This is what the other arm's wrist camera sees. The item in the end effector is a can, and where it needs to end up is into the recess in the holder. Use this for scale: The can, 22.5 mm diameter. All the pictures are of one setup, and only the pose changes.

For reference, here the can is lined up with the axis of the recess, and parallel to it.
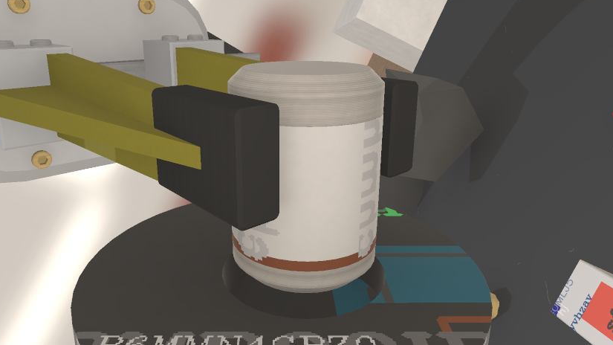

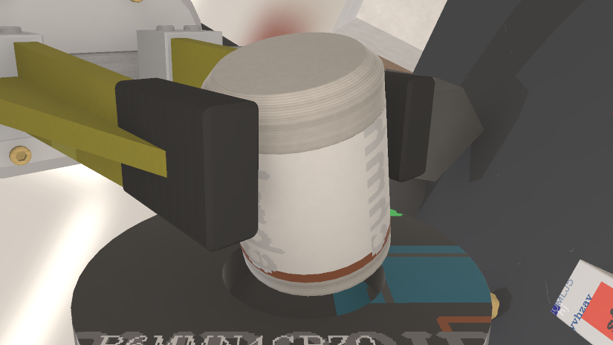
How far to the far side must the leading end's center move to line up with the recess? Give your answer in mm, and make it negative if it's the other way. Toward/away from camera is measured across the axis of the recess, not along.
1.9
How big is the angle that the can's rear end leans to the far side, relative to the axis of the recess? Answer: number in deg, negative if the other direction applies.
-17
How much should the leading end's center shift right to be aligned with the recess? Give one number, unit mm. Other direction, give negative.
-2.1
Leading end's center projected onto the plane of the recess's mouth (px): [316, 275]

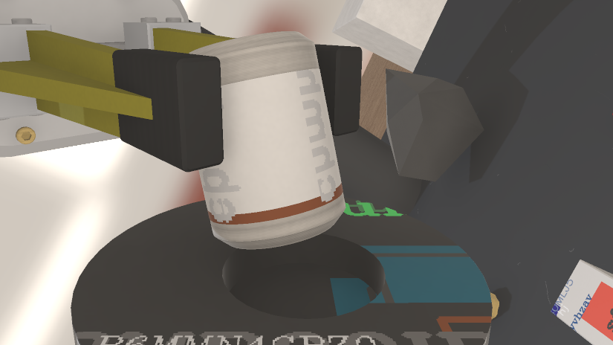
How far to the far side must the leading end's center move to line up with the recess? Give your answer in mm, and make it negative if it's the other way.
-4.0
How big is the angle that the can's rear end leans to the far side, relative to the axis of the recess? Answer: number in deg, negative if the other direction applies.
10
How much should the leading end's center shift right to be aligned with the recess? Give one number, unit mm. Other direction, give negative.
3.6
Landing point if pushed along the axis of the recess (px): [281, 255]

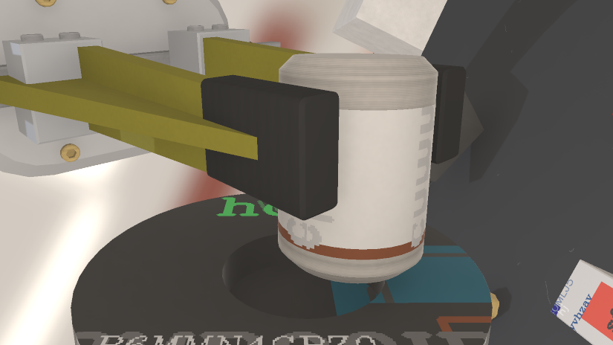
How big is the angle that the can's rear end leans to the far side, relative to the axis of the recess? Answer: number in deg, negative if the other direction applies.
2
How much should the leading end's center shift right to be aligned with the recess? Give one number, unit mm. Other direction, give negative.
-7.2
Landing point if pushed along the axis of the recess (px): [347, 270]

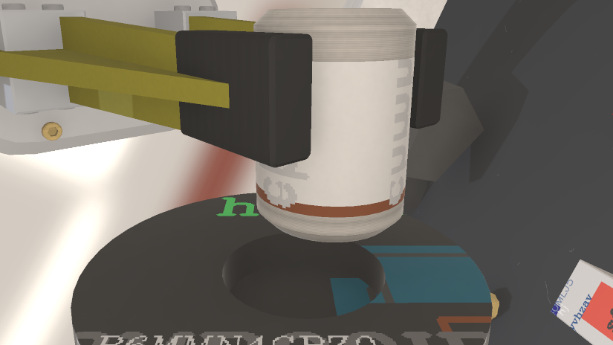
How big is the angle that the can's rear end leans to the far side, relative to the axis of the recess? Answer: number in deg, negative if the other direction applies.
0
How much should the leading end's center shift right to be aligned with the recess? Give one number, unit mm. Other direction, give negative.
-3.9
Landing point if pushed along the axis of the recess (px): [327, 268]

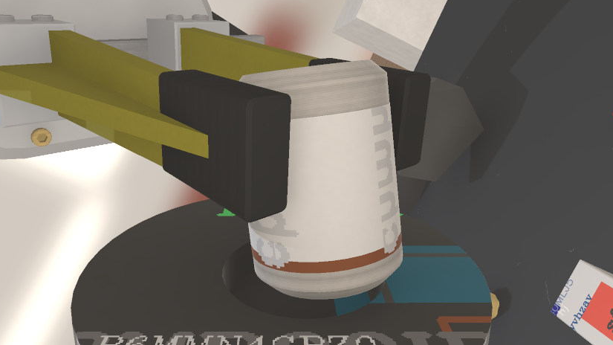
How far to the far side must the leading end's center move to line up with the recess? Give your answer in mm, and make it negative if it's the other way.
3.3
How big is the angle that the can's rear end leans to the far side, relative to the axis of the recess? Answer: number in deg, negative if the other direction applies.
7
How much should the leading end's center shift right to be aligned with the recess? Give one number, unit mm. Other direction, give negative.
-4.0
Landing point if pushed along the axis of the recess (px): [328, 280]

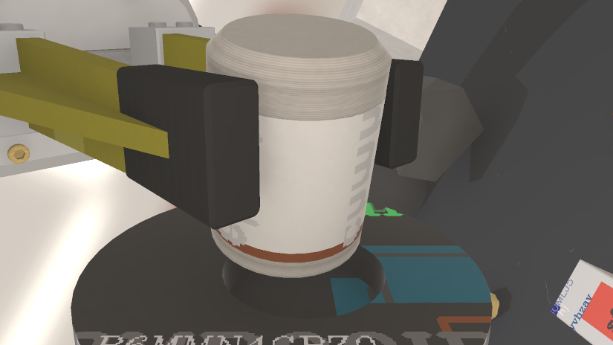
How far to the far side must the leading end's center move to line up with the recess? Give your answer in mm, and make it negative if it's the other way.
2.6
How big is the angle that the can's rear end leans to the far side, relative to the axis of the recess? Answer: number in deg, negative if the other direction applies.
-14
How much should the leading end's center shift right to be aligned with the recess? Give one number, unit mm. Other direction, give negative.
2.9
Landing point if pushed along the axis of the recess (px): [285, 276]

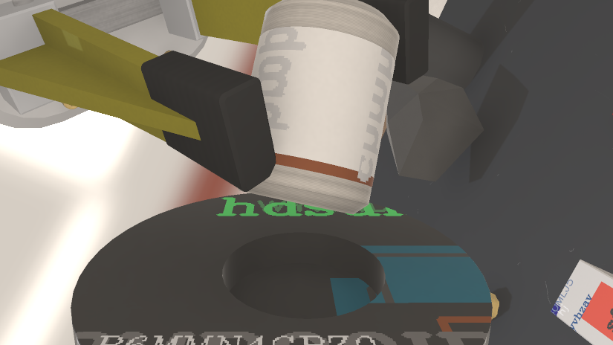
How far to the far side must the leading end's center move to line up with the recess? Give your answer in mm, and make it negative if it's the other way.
-1.6
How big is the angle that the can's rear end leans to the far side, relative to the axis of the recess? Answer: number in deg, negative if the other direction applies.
22
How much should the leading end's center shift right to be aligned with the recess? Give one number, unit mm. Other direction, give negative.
1.3
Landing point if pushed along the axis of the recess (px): [295, 263]
